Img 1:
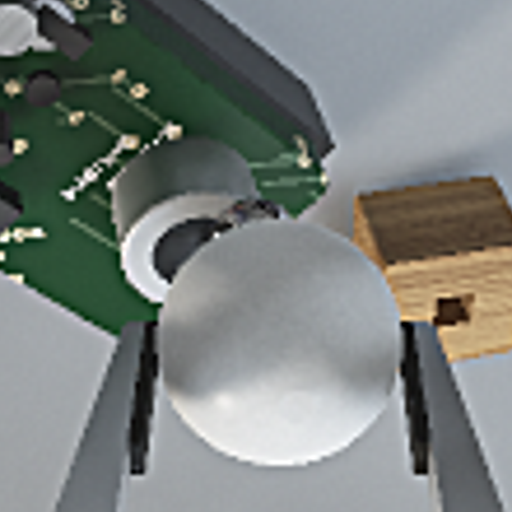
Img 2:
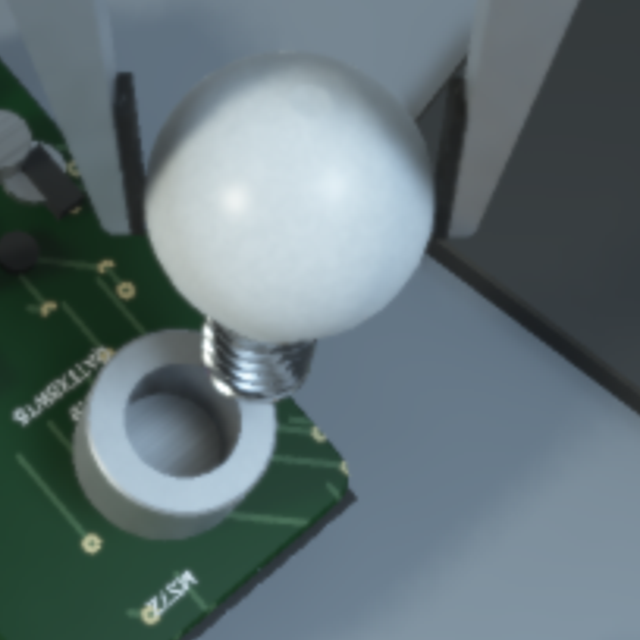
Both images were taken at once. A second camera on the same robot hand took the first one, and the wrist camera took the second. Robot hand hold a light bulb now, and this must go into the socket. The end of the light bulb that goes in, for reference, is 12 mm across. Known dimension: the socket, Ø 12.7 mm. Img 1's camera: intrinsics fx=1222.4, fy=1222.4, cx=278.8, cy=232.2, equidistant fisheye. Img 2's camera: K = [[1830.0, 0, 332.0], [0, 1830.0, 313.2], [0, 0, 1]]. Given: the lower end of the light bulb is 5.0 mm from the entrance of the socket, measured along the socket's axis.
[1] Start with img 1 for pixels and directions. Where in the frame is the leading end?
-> (252, 238)

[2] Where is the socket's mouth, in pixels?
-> (197, 253)

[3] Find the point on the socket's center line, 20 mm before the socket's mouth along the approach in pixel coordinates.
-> (224, 357)

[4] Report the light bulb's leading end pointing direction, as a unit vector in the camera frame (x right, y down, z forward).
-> [-0.13, -0.41, 0.90]

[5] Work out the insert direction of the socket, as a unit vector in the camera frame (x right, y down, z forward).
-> [-0.21, -0.64, 0.74]

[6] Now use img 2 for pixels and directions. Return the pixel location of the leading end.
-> (254, 359)

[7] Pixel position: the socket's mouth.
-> (183, 420)

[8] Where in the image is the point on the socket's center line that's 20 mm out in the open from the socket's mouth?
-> (217, 366)

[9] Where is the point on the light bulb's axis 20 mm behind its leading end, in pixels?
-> (279, 246)

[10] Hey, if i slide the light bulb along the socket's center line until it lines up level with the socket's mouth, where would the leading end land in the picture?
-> (245, 372)

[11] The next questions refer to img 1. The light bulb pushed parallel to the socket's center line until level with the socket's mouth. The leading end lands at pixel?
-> (245, 214)

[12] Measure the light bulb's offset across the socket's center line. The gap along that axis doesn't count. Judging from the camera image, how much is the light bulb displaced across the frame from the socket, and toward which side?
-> 8 mm toward the right

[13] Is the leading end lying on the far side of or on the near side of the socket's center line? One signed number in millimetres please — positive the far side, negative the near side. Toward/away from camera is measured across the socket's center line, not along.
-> -5

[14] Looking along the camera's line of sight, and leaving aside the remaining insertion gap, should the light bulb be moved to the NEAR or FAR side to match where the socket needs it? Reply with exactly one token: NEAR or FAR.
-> FAR

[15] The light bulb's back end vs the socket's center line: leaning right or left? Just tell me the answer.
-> Left

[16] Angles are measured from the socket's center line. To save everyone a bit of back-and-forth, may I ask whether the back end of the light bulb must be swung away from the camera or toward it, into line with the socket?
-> Away

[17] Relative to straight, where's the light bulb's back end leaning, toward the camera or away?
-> It's leaning toward the camera.

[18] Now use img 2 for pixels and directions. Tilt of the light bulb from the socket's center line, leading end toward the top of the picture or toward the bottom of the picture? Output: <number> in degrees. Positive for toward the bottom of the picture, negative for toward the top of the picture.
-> 16

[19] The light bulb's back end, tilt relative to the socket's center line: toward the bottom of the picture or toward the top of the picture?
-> Up
